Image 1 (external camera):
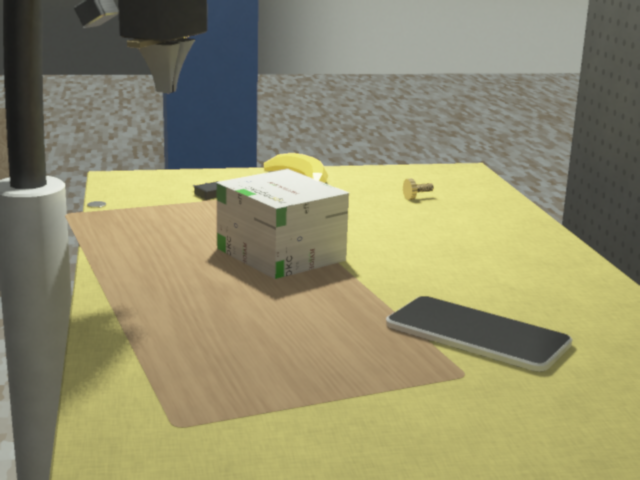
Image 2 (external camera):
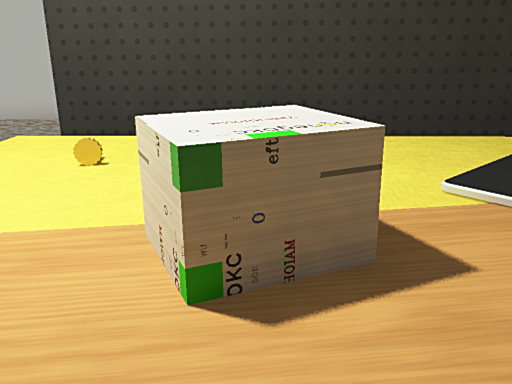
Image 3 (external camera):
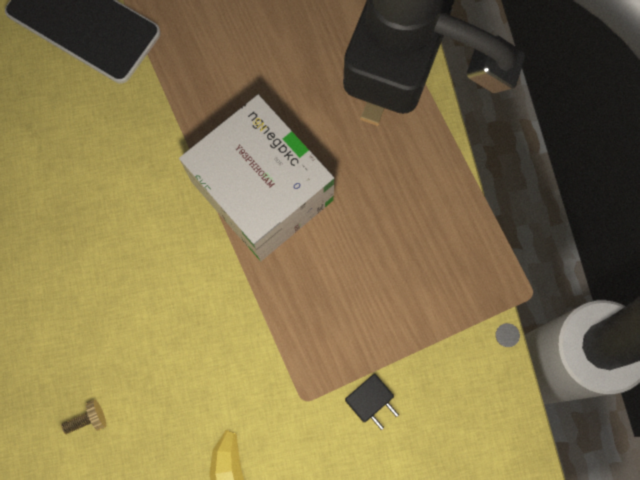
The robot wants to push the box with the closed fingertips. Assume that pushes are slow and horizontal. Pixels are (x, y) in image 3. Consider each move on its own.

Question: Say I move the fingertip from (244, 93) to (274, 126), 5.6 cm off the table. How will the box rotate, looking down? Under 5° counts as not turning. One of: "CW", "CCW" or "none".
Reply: CW

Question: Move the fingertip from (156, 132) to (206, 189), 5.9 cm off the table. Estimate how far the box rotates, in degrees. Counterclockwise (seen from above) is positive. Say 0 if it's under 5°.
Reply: 25

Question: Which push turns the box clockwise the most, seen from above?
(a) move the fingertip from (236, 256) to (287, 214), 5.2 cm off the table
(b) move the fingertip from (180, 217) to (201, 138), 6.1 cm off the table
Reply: (b)
